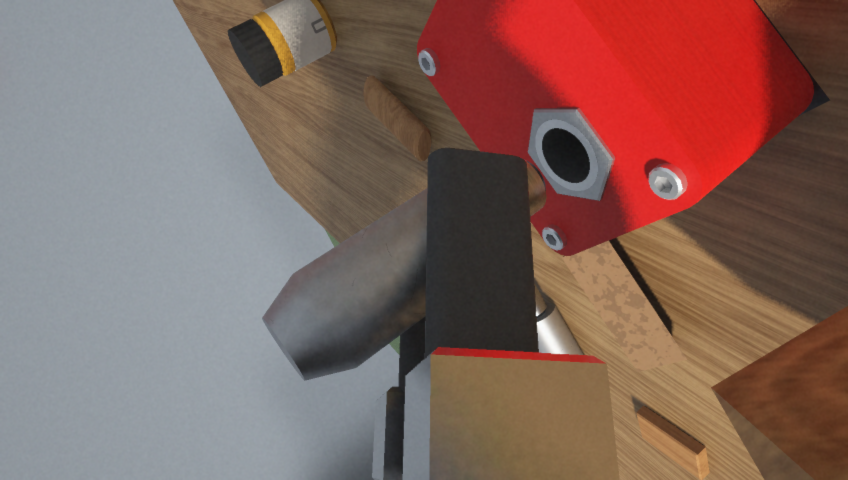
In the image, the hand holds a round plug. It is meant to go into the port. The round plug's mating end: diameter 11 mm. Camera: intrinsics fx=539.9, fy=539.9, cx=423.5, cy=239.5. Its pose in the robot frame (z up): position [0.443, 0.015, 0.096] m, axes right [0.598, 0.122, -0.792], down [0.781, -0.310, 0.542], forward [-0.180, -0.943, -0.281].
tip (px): (529, 179)
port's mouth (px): (565, 156)
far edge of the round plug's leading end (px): (519, 185)
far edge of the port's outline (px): (549, 166)
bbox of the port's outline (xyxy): [542, 128, 590, 183]
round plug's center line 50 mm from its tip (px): (286, 347)
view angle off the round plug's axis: 56 degrees
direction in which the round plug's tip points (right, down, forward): [0.77, -0.52, 0.36]
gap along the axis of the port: 11 mm
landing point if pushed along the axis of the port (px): (571, 149)
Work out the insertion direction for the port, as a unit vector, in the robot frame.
[-0.01, -0.10, -1.00]
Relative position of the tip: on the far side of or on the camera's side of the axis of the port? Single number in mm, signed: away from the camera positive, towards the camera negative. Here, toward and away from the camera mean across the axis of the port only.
-3
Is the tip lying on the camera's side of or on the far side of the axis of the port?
camera's side
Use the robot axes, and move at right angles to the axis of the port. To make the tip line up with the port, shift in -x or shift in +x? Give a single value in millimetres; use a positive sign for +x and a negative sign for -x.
0
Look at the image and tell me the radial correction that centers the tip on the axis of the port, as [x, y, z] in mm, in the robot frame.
[-0.2, -2.5, 0.2]
